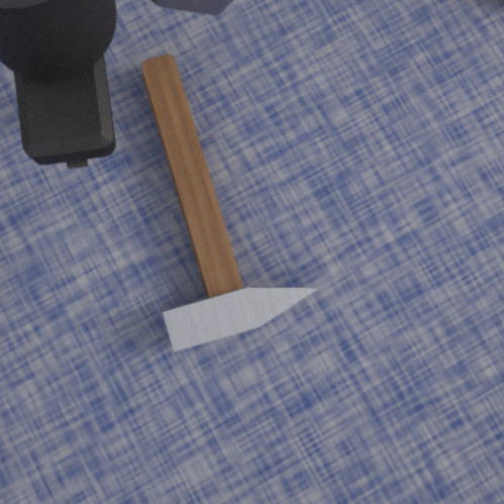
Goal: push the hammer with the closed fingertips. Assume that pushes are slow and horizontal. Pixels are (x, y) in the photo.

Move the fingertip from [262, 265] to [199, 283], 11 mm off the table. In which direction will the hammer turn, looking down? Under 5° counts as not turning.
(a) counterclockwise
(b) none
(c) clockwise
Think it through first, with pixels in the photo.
In the photo, it goes mostly left.
The center of mass is at [222, 298].
The push's line passes above the center of mass.
Pushing left, above the center of mass, turns it counterclockwise.
Answer: a
